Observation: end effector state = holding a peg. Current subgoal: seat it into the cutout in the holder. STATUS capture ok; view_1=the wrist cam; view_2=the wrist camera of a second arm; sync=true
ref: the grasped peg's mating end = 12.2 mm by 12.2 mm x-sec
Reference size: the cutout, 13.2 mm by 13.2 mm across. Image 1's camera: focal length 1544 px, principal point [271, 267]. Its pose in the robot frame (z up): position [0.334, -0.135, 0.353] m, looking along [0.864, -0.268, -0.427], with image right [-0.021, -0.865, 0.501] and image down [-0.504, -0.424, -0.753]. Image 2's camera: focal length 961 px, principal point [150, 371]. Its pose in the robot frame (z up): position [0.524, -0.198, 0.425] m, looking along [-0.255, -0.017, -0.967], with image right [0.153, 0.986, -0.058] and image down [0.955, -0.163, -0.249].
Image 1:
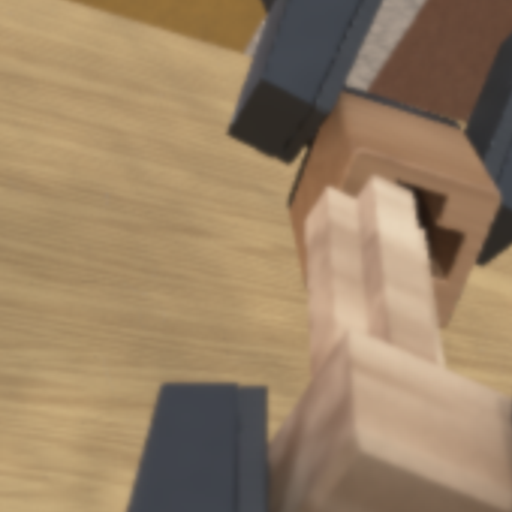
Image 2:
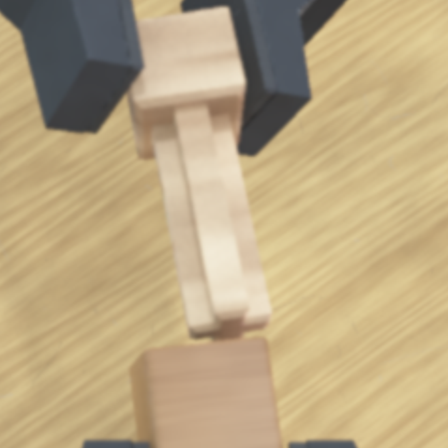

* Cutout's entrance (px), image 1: [402, 241]
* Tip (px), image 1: [364, 221]
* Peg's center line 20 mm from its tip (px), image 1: [374, 327]
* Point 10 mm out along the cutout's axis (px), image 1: [414, 275]
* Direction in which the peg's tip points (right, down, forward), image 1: [0.00, -0.55, 0.83]
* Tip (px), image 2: [230, 331]
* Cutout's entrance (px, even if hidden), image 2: [194, 351]
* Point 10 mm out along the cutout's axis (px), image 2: [185, 286]
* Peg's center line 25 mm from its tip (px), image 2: [201, 183]
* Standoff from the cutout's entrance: 2.3 mm
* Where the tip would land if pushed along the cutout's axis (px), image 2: [232, 346]
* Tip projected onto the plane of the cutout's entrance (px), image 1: [362, 214]
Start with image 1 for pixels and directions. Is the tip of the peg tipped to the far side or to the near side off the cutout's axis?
Near side
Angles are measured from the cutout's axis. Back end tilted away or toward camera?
away
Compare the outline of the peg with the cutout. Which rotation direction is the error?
Clockwise
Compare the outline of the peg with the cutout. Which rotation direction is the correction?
Counterclockwise
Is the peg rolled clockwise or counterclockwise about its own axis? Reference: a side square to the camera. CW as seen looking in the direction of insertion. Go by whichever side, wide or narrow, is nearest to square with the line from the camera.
Clockwise
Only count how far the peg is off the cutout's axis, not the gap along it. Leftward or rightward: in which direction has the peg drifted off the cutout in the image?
Leftward
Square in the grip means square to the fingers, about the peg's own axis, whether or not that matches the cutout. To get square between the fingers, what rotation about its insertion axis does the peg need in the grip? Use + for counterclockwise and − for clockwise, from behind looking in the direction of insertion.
28°
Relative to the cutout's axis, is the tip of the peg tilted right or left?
Right
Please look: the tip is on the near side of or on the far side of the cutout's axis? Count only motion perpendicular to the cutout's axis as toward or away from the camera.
Near side
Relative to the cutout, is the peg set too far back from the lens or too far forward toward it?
Too far forward toward the lens, 4.8 mm.
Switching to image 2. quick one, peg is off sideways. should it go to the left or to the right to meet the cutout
to the left
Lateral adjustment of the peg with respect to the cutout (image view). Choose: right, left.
Left
